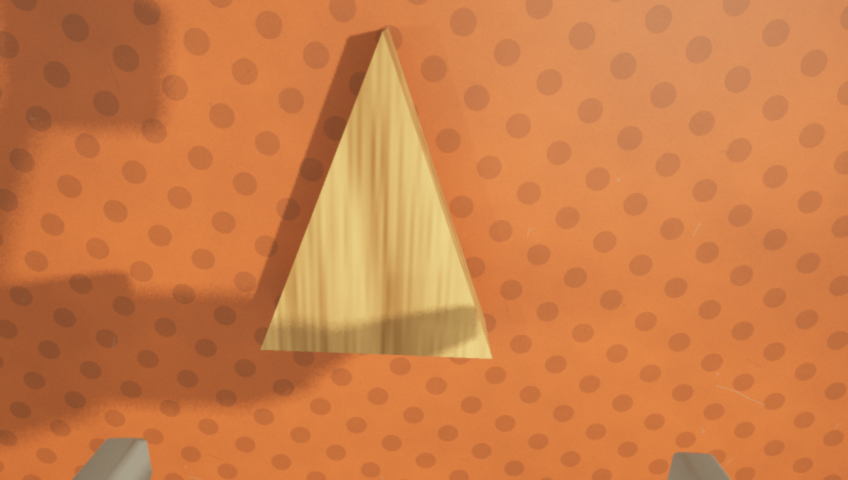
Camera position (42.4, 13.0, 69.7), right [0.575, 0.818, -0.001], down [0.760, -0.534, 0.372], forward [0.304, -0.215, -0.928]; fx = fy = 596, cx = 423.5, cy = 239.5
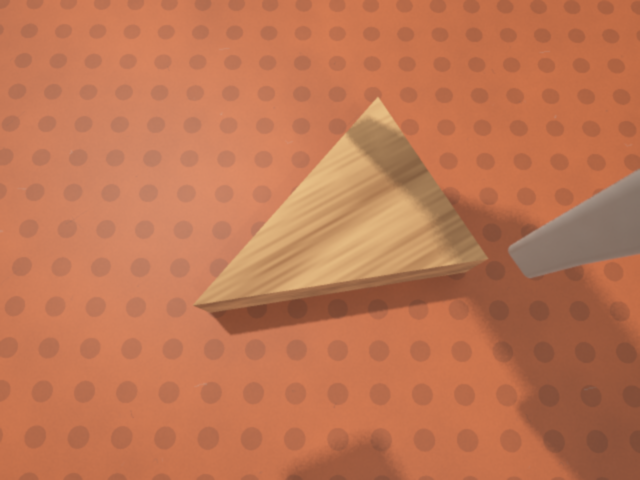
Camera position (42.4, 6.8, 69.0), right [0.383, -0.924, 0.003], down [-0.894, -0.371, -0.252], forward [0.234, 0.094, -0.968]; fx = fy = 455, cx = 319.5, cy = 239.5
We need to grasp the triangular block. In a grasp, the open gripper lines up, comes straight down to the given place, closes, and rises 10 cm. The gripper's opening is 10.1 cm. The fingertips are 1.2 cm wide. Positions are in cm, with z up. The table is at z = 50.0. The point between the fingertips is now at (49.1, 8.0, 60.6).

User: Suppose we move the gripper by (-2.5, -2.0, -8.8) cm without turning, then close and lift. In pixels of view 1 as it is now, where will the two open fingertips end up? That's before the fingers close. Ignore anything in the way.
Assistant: (166, 243) and (476, 253)

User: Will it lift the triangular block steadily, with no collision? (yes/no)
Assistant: yes
